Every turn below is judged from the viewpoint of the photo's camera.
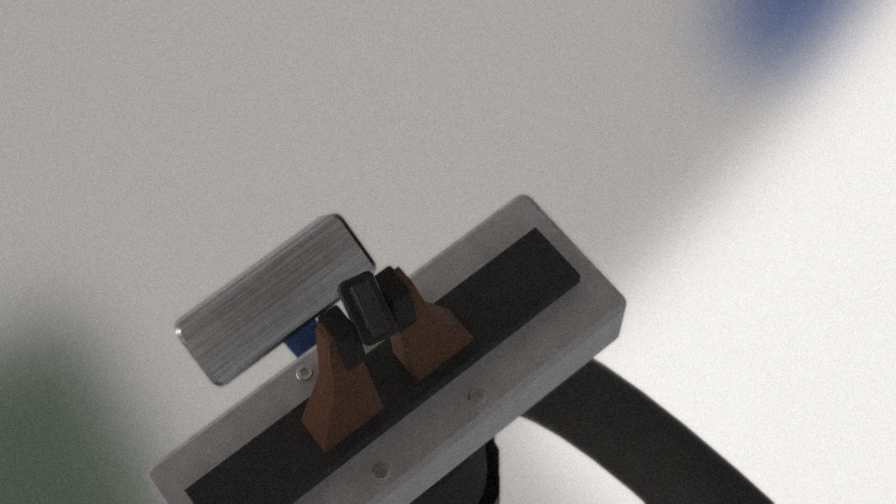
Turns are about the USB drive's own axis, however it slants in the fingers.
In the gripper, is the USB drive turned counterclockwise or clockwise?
clockwise

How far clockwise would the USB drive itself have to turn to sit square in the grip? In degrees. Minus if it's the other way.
-12

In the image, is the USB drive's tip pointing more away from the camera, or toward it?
toward
